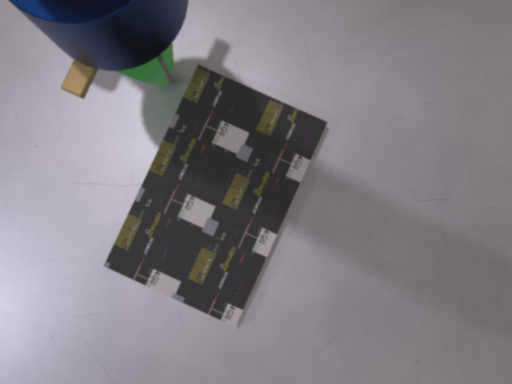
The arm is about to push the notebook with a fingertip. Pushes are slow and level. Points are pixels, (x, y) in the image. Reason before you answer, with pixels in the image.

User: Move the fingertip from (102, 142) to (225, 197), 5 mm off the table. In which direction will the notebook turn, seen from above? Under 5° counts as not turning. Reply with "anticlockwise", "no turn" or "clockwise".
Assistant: Center of mass: (217, 194)
The line of the push goes through the center of mass.
That leaves almost no lever to turn it.
Answer: no turn
